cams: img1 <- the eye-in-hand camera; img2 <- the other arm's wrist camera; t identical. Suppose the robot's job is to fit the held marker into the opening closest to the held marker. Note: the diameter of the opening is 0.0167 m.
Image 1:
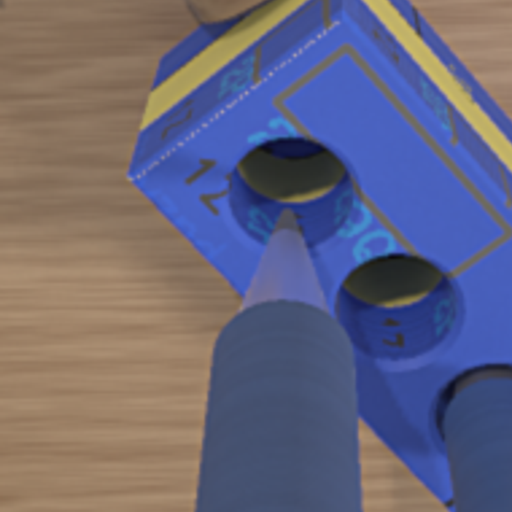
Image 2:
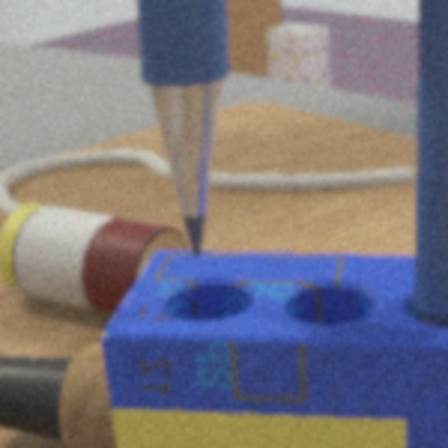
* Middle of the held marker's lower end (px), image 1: (287, 213)
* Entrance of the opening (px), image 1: (290, 198)
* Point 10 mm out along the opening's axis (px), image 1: (289, 234)
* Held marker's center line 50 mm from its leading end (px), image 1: (280, 469)
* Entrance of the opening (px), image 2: (207, 297)
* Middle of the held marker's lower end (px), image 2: (196, 255)
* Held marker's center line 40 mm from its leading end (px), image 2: (183, 33)
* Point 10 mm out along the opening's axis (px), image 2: (203, 246)
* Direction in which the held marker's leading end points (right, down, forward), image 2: [-0.01, 0.86, 0.51]
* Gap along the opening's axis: 8 mm
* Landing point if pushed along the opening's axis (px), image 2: (200, 295)
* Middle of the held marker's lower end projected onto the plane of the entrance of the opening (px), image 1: (288, 185)
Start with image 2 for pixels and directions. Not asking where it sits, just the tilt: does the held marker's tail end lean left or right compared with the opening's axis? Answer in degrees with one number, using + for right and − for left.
0
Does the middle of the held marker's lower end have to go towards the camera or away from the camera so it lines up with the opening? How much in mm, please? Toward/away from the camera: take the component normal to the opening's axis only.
Towards, 1 mm
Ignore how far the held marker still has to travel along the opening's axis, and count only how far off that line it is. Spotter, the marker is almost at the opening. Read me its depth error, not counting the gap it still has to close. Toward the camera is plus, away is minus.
-1 mm
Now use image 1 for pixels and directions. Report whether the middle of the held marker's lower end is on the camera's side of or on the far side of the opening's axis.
Camera's side
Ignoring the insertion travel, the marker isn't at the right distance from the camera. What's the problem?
It's too close to the camera.
